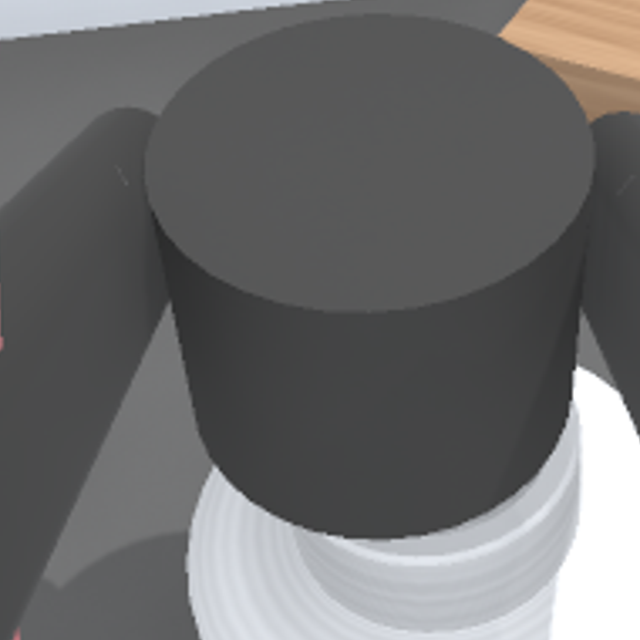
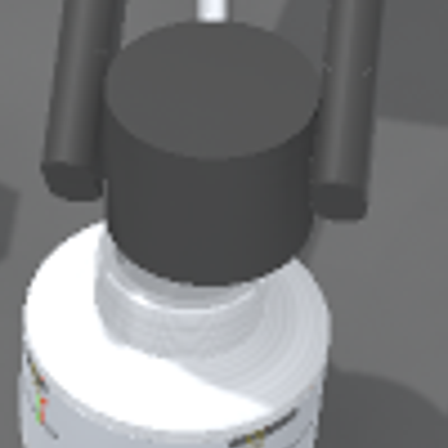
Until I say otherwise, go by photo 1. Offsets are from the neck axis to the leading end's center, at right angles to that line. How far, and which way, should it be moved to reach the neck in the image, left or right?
4 mm right
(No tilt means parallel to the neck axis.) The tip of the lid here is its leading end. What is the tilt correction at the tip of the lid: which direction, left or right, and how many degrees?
Right, 3°
